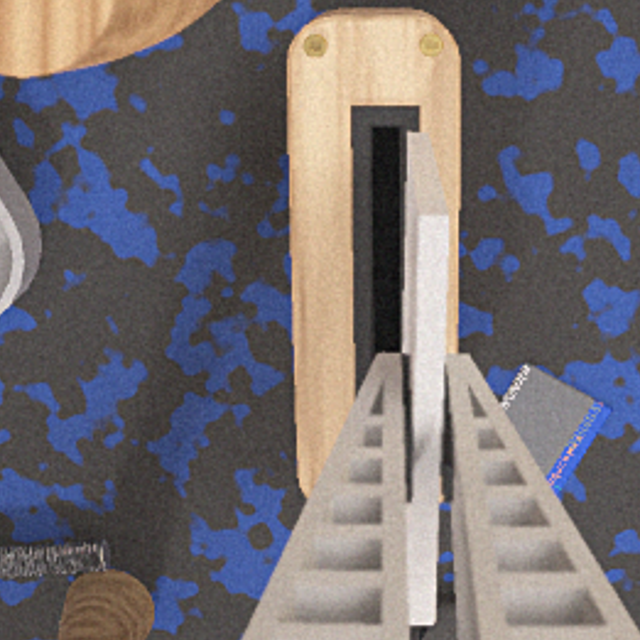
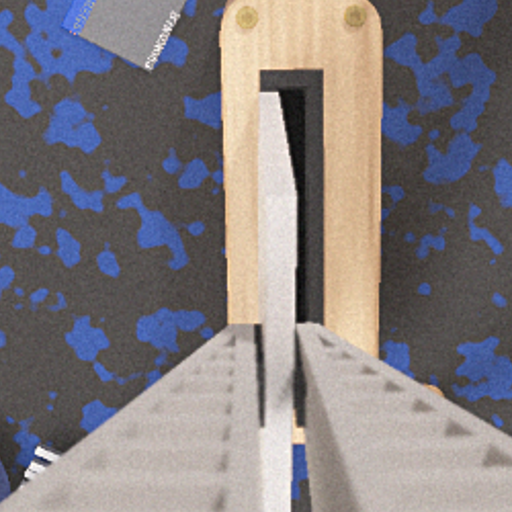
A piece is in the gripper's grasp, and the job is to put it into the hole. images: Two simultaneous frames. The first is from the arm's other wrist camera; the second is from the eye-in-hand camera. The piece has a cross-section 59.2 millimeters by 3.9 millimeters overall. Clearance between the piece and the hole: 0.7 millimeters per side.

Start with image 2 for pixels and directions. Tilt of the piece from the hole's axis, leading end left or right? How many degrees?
0 degrees

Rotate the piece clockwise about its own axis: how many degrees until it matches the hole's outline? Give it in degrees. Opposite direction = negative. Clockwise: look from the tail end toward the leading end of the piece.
-1

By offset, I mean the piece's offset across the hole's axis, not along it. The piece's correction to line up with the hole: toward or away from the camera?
Away

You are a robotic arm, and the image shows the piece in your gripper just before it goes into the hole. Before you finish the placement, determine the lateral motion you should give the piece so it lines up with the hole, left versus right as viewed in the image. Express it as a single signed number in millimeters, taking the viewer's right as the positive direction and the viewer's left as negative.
+5.3 mm
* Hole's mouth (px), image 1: [386, 282]
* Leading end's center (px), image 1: [414, 283]
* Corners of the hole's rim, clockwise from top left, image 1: [371, 126], [399, 126], [400, 428], [374, 428]
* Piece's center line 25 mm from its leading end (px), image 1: [417, 320]
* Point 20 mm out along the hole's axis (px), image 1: [386, 310]
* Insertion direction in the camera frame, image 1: [0.00, -0.33, 0.94]
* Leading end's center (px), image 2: [267, 233]
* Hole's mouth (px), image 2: [293, 233]
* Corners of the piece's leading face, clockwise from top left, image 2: [258, 92], [278, 92], [275, 362], [257, 362]
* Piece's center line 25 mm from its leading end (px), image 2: [270, 273]
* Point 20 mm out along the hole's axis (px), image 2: [297, 265]
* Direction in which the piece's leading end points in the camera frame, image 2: [0.00, -0.27, 0.96]
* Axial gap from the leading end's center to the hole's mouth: 0.1 mm
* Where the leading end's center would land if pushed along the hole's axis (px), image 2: [267, 232]
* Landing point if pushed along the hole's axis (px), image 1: [414, 283]

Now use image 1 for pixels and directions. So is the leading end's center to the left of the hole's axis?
No

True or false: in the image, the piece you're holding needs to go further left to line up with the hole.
True
